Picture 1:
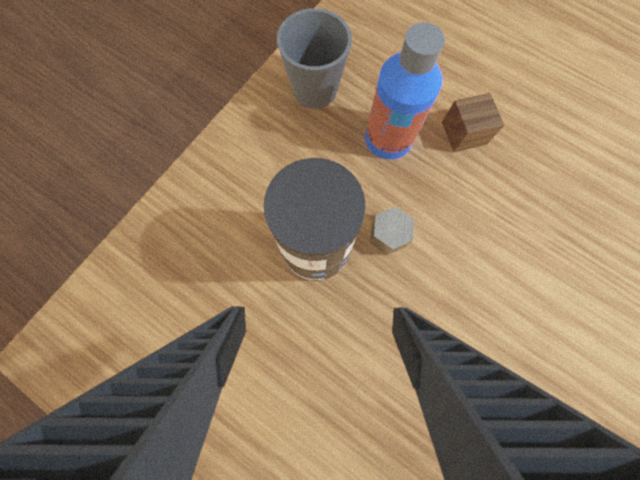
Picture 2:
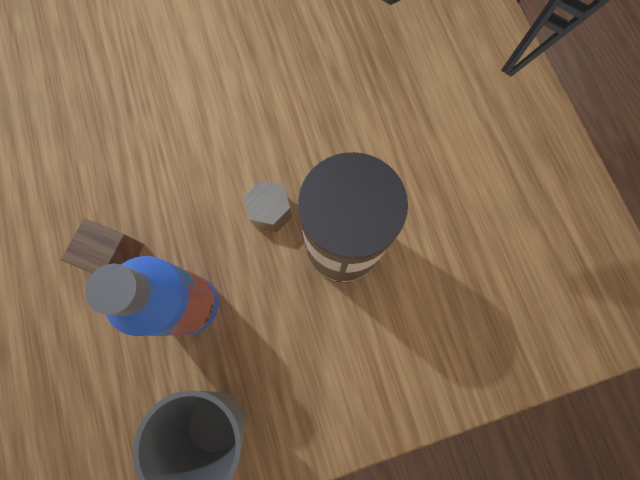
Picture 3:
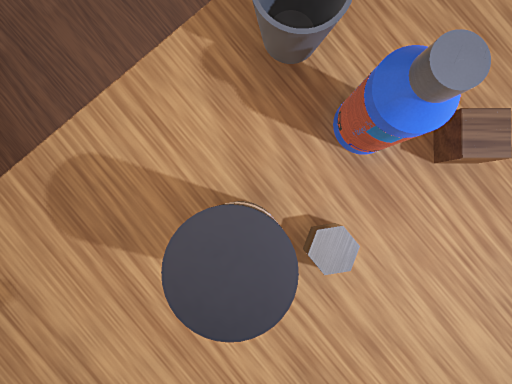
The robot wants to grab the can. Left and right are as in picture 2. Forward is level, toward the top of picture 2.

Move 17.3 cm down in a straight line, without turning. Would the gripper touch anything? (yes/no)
no
